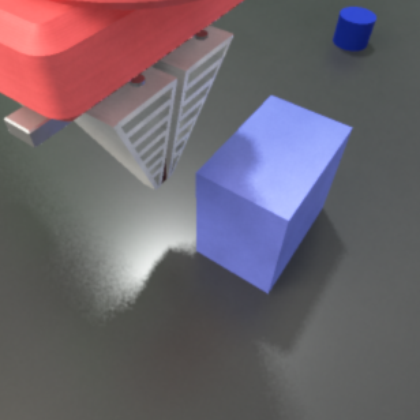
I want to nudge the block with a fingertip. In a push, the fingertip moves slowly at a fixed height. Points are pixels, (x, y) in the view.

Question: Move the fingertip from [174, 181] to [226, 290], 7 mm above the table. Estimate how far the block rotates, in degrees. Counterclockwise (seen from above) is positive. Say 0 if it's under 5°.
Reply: 29
